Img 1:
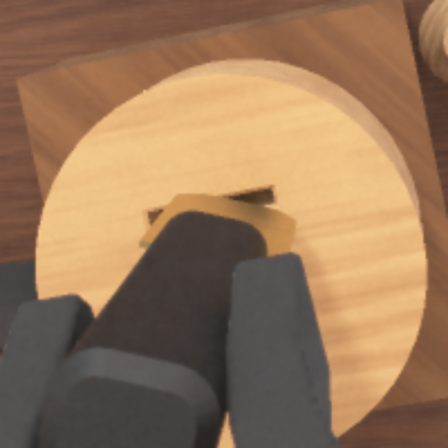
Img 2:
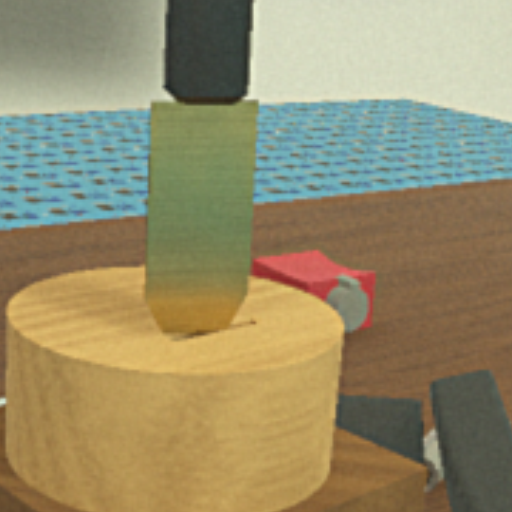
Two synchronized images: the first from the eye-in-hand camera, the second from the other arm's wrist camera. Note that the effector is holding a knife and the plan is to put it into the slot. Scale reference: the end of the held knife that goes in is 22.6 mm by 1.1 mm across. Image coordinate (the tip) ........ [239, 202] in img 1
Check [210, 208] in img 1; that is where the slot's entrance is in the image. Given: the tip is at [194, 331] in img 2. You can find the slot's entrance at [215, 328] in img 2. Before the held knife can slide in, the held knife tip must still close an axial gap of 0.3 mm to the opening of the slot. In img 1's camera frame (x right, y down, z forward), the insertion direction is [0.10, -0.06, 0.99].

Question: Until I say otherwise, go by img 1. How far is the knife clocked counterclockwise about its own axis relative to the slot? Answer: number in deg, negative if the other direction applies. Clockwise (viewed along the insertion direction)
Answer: -24
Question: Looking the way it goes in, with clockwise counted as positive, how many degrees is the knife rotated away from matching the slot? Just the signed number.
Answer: +24
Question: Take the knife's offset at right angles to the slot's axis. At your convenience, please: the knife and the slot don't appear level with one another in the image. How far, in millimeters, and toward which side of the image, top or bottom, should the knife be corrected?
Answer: Toward the bottom, 1.4 mm
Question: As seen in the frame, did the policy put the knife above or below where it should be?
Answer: Above
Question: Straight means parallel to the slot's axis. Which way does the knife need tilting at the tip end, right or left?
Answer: Right
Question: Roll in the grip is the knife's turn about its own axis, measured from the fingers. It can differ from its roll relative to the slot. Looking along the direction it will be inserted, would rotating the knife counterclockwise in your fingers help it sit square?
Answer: Yes
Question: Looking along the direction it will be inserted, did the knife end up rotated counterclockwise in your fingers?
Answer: No
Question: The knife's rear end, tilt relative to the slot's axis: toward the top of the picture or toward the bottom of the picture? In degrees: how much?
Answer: Up, 1°
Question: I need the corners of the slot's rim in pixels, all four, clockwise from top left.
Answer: [146, 213], [271, 188], [275, 204], [149, 228]
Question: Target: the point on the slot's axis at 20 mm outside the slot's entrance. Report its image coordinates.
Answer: [194, 232]
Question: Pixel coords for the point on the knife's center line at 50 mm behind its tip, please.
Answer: [211, 260]
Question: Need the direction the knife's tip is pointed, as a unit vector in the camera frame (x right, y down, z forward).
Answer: [0.07, -0.03, 1.00]
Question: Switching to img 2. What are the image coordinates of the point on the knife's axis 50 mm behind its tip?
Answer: [205, 99]
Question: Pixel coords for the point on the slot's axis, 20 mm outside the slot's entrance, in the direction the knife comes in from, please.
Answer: [220, 238]
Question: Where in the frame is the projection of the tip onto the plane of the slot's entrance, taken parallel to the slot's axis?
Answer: [194, 333]
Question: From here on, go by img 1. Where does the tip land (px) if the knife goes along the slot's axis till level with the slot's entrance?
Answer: [239, 202]
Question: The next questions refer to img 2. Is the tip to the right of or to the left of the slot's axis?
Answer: Left
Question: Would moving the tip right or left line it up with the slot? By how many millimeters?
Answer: Right, 4.2 mm
